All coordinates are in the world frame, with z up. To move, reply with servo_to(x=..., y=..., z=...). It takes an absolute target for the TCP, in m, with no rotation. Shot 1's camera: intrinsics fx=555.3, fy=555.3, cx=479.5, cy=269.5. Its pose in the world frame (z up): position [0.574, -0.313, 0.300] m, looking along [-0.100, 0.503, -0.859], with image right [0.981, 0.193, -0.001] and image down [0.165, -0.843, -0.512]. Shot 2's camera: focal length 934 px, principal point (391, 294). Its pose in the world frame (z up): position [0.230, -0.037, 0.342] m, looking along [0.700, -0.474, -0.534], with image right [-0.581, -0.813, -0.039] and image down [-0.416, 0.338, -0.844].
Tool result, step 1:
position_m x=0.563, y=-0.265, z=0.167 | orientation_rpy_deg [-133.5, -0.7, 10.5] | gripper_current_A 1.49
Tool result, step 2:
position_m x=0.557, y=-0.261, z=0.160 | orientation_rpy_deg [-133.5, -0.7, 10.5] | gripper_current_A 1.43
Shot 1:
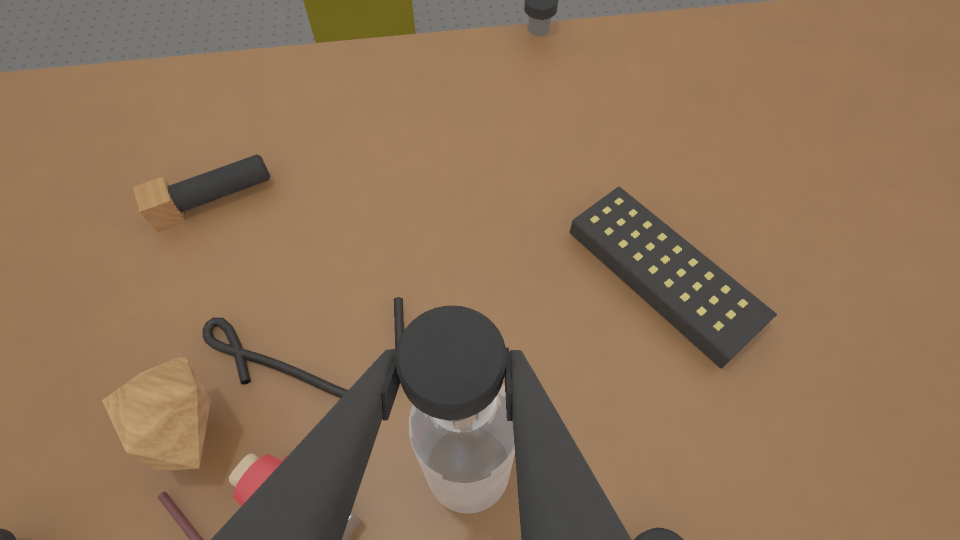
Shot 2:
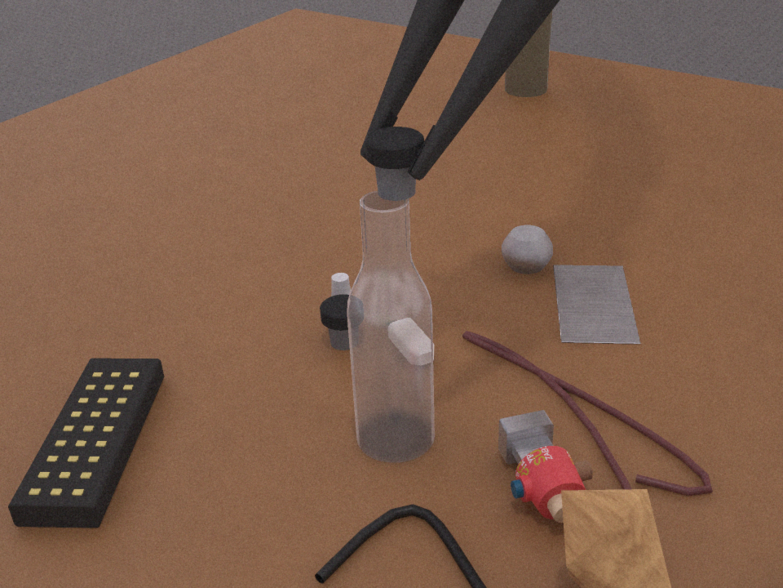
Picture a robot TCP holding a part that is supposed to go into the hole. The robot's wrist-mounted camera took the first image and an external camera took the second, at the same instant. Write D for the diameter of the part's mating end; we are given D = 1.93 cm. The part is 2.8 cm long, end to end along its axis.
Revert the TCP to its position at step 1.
servo_to(x=0.563, y=-0.265, z=0.167)
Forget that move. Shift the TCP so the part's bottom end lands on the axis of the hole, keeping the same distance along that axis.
servo_to(x=0.557, y=-0.253, z=0.160)
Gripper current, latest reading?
1.43 A
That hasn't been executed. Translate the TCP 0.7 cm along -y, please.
servo_to(x=0.557, y=-0.268, z=0.160)
